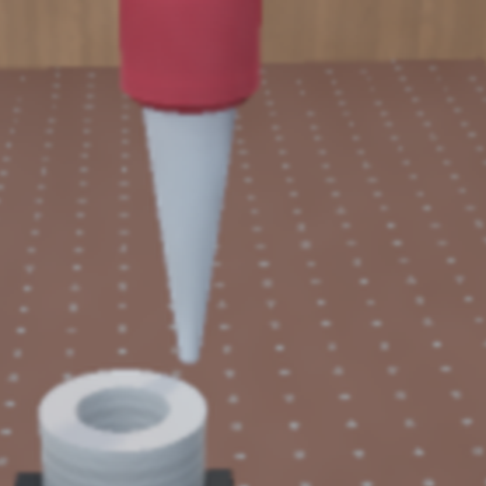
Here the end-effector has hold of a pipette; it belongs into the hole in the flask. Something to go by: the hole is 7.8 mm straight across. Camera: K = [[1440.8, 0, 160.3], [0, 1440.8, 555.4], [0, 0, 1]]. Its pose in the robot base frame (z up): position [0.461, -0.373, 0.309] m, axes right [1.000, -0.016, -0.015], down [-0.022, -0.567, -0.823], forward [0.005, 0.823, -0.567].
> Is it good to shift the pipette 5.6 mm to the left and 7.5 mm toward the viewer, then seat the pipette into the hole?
Yes. It's already straight, so go ahead.

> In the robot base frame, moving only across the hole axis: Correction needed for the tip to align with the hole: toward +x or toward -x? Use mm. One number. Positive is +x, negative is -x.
-5.7

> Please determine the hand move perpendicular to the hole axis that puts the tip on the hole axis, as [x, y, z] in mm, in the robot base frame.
[-5.7, -7.4, 0.0]

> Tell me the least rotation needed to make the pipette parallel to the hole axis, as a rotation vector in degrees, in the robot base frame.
[0, 0, 0]

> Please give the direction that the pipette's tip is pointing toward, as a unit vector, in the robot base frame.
[-0.01, 0.00, -1.00]
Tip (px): [189, 358]
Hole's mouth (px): [122, 409]
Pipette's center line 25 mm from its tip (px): [190, 59]
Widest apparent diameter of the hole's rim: 95 px
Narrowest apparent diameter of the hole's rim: 46 px
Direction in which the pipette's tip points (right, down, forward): [0.01, 0.83, 0.56]
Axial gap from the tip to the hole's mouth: 0.8 mm
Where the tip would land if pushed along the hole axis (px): [189, 366]
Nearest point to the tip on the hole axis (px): [122, 400]
